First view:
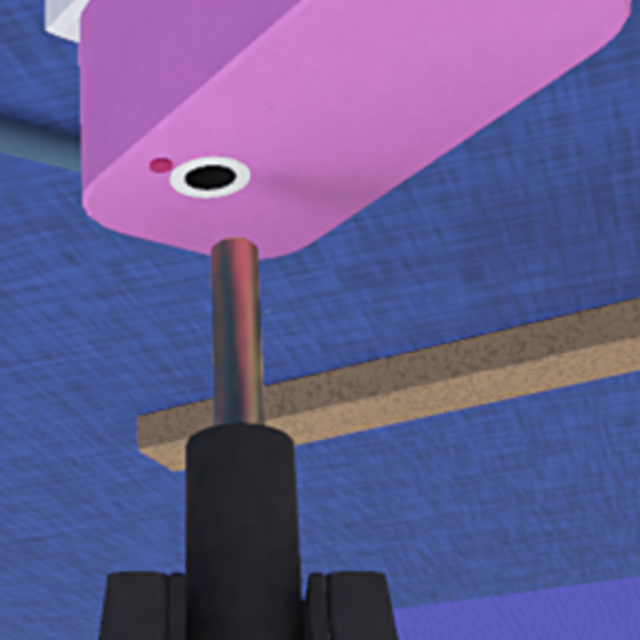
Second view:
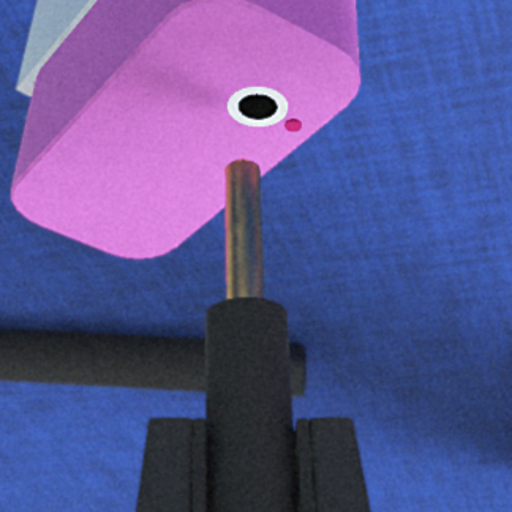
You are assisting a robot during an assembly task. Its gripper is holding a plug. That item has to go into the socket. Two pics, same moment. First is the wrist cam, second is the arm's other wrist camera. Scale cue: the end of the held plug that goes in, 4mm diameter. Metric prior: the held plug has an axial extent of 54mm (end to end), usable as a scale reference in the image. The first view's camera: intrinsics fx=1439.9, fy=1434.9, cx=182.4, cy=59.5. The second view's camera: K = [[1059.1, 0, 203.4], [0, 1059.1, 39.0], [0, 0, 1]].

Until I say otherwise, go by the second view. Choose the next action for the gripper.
Swing the plug's tail end 3° to the left and 5° nearer to the camera, pivoting on its tip. Shift the plug 1.5 mm to the right and 1.5 mm nearer to the camera. Then slide it straight in.
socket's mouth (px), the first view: (210, 177)
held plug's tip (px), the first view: (234, 245)
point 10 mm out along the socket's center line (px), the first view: (218, 280)
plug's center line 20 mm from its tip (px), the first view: (240, 471)
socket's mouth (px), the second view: (257, 106)
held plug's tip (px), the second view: (242, 165)
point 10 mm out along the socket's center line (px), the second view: (255, 175)
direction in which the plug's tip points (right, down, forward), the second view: [0.00, -0.77, 0.64]
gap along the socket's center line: 7.5 mm
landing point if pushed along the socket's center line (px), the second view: (244, 114)
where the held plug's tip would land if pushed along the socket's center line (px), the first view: (227, 168)
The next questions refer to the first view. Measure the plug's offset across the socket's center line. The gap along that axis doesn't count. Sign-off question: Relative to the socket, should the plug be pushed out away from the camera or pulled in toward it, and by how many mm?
Out away from the camera, 1.4 mm
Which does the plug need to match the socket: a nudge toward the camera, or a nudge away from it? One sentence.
It needs a nudge away from the camera.
